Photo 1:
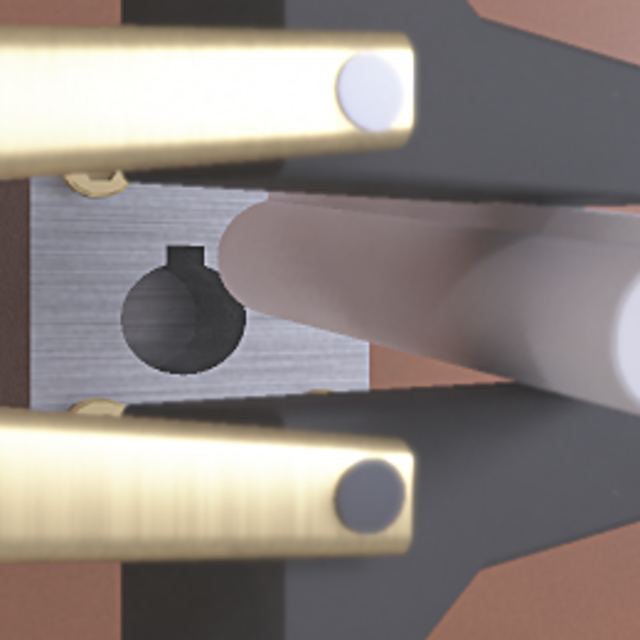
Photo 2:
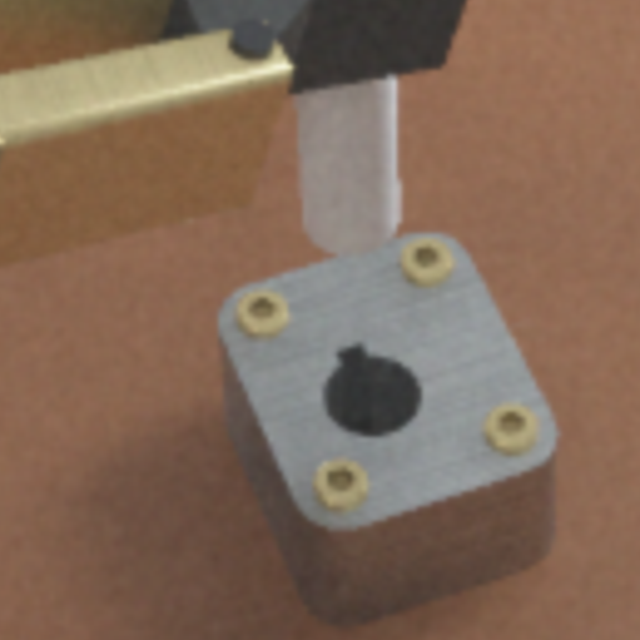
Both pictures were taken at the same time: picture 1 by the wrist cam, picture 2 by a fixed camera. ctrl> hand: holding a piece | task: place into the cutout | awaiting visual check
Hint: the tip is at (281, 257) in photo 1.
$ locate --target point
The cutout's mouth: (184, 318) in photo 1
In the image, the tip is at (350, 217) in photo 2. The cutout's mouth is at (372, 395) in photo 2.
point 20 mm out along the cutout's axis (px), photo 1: (255, 320)
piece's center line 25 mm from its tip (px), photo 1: (383, 277)
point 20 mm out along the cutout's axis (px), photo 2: (368, 289)
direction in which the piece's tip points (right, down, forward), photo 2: [0.04, 0.69, 0.72]
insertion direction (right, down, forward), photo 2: [0.04, 0.75, 0.66]
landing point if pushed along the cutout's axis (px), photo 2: (355, 356)
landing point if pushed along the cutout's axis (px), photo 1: (187, 260)
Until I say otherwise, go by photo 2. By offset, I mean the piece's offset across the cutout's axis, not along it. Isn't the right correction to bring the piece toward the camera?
Yes
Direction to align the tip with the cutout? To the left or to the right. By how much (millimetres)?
1.8 mm right
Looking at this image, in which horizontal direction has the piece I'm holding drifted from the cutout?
To the left.
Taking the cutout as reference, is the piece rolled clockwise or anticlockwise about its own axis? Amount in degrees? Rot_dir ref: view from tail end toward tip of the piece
0°
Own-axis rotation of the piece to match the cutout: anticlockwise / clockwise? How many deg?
0°
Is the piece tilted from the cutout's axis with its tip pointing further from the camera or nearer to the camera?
further
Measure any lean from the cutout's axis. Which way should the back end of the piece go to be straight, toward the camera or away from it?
Away from the camera, by 5°.
